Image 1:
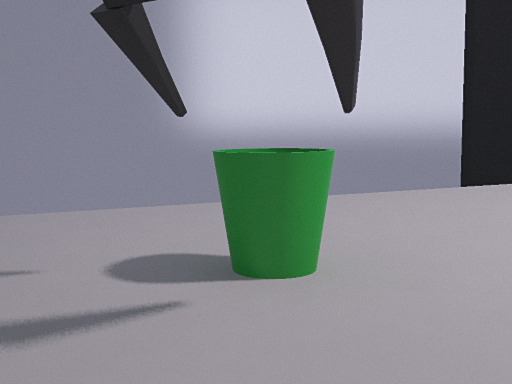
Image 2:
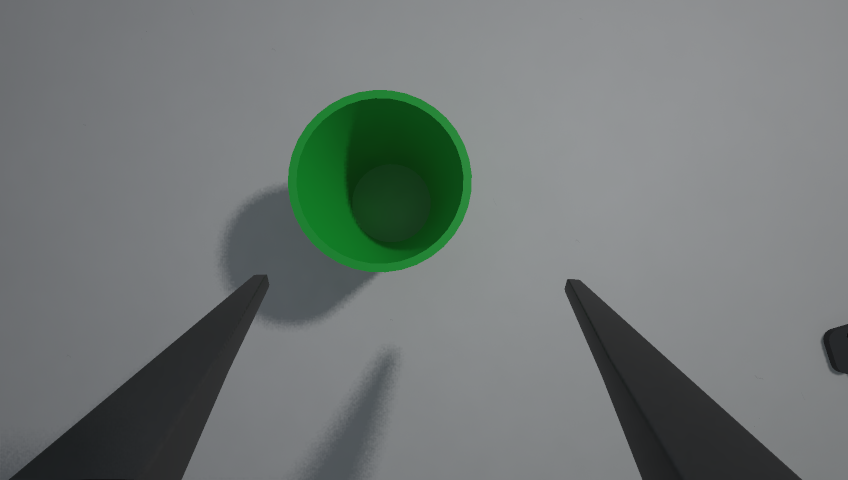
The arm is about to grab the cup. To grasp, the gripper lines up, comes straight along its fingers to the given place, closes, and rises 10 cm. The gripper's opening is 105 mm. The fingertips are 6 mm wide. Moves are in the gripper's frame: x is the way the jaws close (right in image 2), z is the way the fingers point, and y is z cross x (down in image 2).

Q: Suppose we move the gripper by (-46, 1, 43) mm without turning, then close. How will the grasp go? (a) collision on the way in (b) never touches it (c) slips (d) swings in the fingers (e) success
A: a

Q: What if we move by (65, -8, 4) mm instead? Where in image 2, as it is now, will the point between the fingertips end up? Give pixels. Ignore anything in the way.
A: (601, 259)

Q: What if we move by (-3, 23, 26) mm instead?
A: (411, 285)
